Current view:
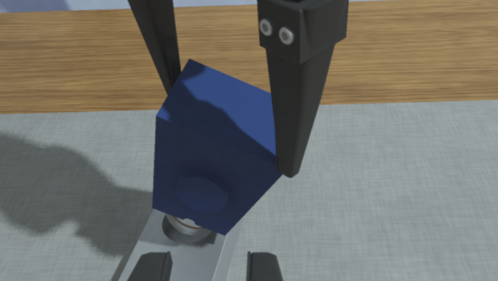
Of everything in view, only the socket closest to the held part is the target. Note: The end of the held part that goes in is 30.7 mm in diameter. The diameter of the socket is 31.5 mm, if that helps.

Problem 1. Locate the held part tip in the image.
(192, 212)
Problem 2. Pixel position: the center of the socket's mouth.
(189, 221)
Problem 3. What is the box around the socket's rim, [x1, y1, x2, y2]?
[161, 200, 216, 243]
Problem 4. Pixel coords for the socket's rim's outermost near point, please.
(194, 242)
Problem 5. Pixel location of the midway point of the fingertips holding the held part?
(227, 133)
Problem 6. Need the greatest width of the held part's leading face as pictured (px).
52 px
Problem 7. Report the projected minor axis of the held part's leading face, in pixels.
43 px
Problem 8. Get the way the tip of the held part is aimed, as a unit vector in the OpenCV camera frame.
[-0.35, 0.63, 0.69]
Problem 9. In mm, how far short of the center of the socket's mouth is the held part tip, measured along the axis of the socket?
9 mm
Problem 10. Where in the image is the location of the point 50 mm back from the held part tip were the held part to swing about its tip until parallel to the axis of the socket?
(177, 144)
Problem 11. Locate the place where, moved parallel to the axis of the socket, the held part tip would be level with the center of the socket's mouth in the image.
(194, 222)
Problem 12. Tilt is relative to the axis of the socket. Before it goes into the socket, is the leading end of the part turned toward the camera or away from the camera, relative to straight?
away
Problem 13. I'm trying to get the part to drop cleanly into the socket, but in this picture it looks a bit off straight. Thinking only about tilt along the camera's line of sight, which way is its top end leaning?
Toward the camera
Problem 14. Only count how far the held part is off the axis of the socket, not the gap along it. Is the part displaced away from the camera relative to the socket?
No
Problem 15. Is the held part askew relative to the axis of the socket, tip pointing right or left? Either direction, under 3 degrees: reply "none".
left
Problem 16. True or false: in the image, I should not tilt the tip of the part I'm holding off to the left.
True
